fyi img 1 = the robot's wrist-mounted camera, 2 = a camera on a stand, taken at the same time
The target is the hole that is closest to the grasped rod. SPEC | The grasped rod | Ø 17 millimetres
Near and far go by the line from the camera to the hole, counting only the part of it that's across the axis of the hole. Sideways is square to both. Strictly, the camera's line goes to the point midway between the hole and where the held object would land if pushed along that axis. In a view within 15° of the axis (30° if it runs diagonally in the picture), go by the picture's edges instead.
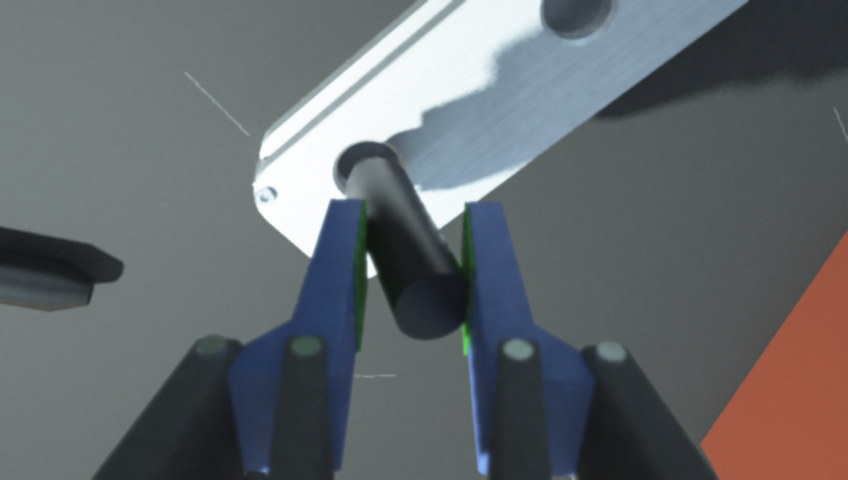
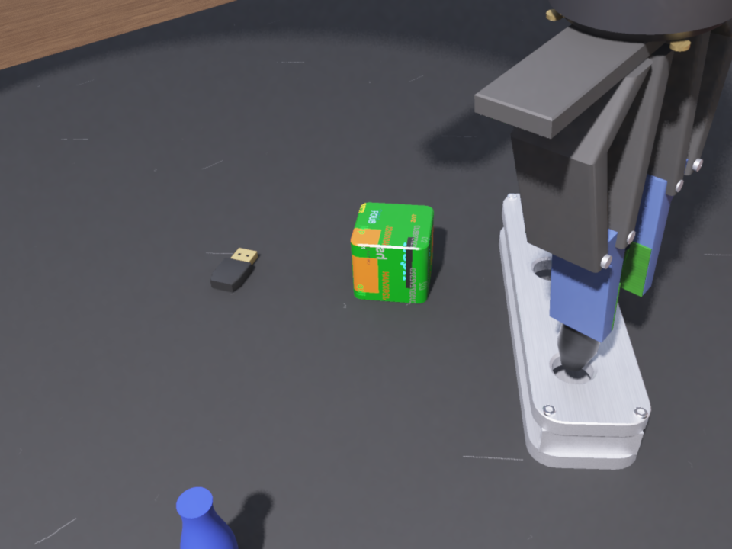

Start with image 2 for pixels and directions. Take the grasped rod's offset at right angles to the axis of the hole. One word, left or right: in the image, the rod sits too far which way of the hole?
left
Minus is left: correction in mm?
0.8 mm
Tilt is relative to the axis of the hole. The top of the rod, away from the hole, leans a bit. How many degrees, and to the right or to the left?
4° to the right
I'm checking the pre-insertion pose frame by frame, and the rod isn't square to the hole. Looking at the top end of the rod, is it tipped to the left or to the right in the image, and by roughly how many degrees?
To the right, about 4°
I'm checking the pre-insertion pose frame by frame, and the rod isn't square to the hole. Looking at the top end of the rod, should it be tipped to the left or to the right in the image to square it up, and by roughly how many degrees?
To the left, about 4°
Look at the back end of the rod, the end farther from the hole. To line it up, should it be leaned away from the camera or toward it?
Toward it
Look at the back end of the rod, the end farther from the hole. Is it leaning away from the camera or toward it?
Away
